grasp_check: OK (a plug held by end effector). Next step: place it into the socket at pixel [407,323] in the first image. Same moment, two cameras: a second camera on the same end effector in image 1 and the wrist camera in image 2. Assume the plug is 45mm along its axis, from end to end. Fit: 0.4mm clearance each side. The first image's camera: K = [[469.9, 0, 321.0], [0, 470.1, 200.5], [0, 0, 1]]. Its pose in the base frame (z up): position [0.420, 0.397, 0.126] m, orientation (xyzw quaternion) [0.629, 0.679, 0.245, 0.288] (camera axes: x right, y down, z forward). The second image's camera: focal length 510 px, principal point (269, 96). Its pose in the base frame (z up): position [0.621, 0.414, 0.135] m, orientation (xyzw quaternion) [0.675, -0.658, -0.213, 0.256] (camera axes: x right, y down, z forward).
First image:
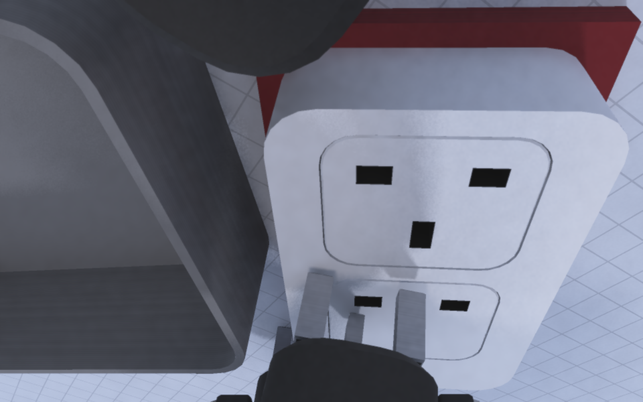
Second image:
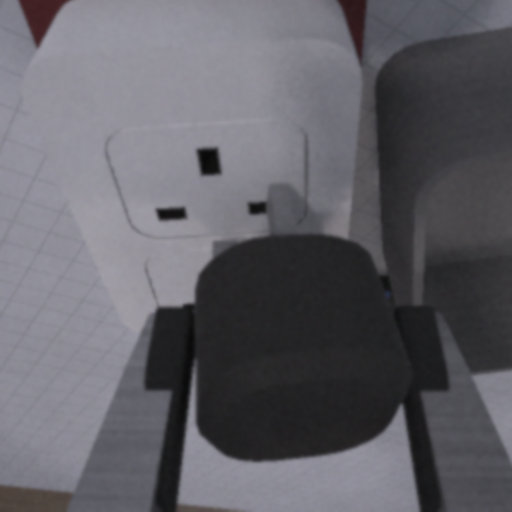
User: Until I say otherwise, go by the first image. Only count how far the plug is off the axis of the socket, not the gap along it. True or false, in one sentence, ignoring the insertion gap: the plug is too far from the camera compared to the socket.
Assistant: False, it is not too far from the camera.
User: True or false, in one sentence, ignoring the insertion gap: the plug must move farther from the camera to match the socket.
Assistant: True, it must move farther from the camera.
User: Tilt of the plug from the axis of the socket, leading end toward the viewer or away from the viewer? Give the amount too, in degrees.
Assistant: toward, 3 deg
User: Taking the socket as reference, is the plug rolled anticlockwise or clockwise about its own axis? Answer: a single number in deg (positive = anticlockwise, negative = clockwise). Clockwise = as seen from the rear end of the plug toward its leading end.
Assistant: -8
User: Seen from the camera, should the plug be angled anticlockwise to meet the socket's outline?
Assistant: Yes
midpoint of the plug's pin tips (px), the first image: (359, 305)
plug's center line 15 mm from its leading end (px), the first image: (352, 361)
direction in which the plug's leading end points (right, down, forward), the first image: [0.16, -0.73, 0.67]
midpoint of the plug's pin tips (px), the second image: (272, 216)
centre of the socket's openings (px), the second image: (213, 184)
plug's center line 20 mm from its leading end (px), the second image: (285, 290)
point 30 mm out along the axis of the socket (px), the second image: (207, 309)
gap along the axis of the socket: 2.0 mm
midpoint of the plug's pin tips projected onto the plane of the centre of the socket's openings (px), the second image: (272, 210)
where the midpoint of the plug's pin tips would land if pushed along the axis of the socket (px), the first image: (359, 299)
